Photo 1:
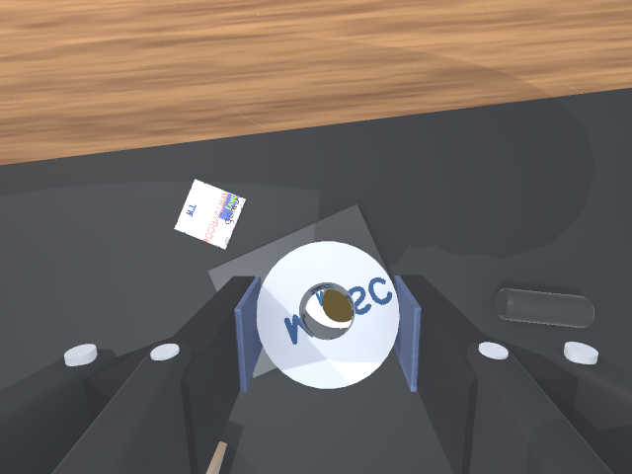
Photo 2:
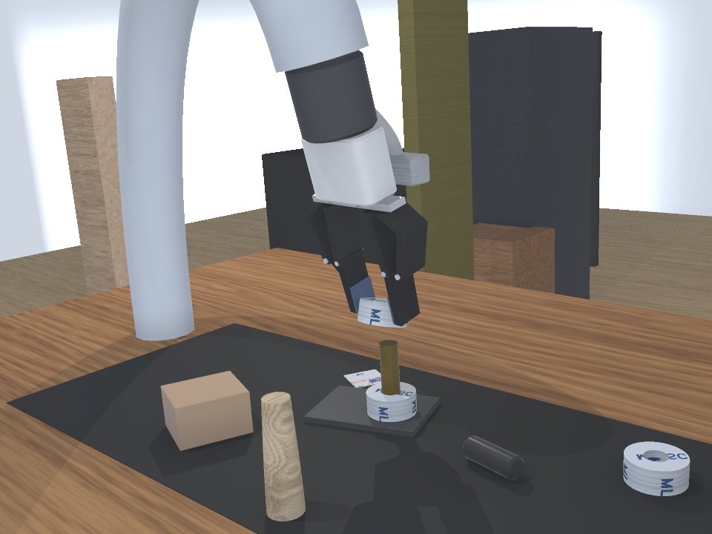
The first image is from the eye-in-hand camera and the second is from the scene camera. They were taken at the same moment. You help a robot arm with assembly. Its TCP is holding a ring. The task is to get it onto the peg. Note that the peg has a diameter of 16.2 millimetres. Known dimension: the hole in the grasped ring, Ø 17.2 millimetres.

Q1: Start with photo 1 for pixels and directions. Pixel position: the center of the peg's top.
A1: (341, 302)

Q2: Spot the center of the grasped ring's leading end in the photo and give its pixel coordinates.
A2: (328, 313)

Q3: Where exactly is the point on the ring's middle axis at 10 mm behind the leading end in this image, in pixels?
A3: (327, 311)

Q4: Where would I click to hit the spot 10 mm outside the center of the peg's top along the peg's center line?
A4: (342, 307)

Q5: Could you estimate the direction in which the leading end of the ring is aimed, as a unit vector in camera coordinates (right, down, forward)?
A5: [0.04, 0.28, 0.96]

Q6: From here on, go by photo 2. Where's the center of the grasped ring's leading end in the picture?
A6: (382, 323)

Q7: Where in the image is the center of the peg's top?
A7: (388, 343)

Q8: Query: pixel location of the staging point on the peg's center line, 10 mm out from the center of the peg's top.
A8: (387, 331)

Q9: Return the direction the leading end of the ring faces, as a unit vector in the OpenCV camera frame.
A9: [-0.11, 0.99, 0.06]

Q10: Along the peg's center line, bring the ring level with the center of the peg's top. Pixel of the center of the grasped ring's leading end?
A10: (383, 341)

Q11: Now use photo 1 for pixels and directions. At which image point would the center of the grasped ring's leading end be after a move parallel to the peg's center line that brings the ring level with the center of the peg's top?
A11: (328, 304)

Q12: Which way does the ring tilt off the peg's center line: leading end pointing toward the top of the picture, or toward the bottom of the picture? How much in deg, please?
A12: 14° down

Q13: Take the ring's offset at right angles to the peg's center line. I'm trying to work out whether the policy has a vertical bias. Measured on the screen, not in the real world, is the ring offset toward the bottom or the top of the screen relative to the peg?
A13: Bottom
